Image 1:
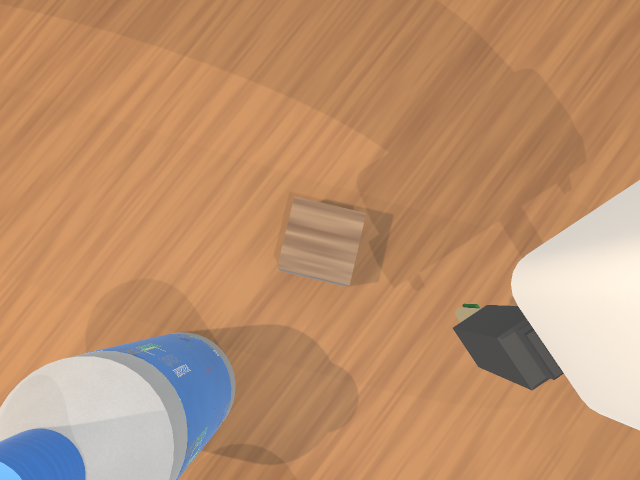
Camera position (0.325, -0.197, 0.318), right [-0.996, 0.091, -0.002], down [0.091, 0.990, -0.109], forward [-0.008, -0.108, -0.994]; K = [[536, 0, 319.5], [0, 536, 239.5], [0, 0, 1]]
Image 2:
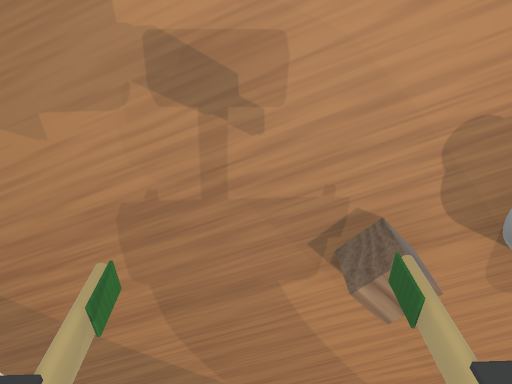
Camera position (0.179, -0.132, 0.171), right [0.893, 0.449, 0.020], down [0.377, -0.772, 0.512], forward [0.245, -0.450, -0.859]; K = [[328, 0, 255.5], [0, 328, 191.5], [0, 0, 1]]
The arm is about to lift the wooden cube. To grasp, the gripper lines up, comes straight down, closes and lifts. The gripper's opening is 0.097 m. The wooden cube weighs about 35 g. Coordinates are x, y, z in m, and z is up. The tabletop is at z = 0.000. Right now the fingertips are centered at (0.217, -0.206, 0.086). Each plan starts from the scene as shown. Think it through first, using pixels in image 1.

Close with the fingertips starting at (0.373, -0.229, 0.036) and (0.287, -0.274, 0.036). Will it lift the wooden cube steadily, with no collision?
Open fingertips: (224, 247) and (376, 150)
Their height above the table: 0.036 m
Way in: clear.
The fingers overlap it by 0.003 m from their tips.
They meet a corner or a slope.
That's too steep for friction to hold.
Answer: No

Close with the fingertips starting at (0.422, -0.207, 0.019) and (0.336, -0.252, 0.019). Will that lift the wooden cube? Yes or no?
Open fingertips: (145, 296) and (292, 203)
Their height above the table: 0.019 m
Way in: a finger hits the wooden cube at (293, 200).
Answer: No

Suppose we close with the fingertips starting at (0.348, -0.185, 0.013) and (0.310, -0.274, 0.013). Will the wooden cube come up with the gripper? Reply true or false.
Open fingertips: (281, 324) and (333, 164)
Their height above the table: 0.013 m
Way in: clear.
The fingers overlap it by 0.026 m from their tips.
Width at the pads: 0.039 m
Once gripped, the pads press on it about 5° from head-on.
Weight: about 35 g
Center of mass: (321, 244), 0.008 m horizontally from the middle of where it's gripped
The pads can hold that.
Answer: true

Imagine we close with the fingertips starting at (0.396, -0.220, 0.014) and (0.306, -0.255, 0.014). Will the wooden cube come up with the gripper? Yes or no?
Open fingertips: (191, 269) and (344, 195)
Their height above the table: 0.014 m
Way in: clear.
The fingers overlap it by 0.025 m from their tips.
They meet a corner or a slope.
That's too steep for friction to hold.
Answer: No

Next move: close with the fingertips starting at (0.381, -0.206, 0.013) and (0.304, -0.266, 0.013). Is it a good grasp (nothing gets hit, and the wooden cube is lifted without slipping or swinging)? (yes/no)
Open fingertips: (221, 291) and (345, 177)
Their height above the table: 0.013 m
Way in: clear.
The fingers overlap it by 0.026 m from their tips.
They meet a corner or a slope.
That's too steep for friction to hold.
Answer: no
